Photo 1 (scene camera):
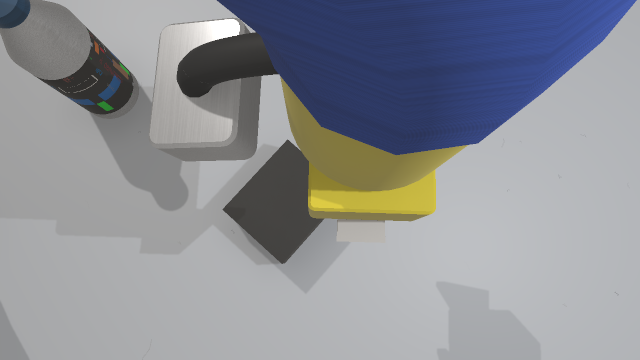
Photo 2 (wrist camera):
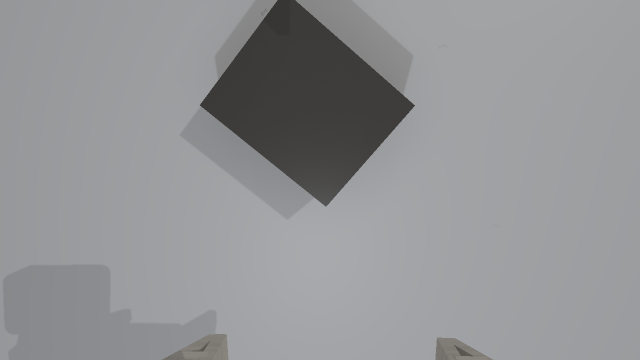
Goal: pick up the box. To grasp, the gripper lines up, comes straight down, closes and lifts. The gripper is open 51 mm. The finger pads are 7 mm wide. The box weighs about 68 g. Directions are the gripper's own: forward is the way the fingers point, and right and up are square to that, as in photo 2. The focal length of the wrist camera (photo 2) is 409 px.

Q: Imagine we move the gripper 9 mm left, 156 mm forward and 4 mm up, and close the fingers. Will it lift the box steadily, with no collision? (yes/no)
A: no
